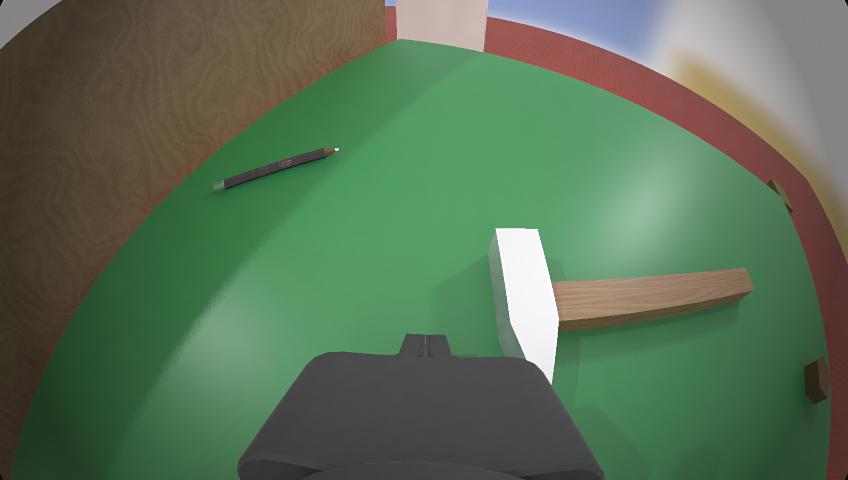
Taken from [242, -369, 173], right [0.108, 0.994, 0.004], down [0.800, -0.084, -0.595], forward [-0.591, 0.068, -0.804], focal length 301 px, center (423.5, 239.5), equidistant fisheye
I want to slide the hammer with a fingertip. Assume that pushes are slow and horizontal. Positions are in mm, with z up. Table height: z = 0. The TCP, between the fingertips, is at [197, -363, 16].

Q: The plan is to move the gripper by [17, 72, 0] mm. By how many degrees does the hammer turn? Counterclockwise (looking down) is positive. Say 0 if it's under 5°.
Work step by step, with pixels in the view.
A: The push goes from [425, 347] to [557, 355].
In the view, it goes mostly right.
The center of mass is at [547, 301].
The push's line passes below the center of mass.
Pushing right, below the center of mass, turns it counterclockwise.
Answer: 32

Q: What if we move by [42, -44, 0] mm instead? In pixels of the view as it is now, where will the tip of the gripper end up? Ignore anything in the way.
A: [346, 430]

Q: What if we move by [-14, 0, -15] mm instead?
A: [422, 332]

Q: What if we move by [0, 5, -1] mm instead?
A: [434, 347]

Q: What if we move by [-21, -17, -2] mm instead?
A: [391, 316]

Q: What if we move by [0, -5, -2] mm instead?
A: [415, 349]

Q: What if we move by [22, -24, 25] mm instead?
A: [376, 383]
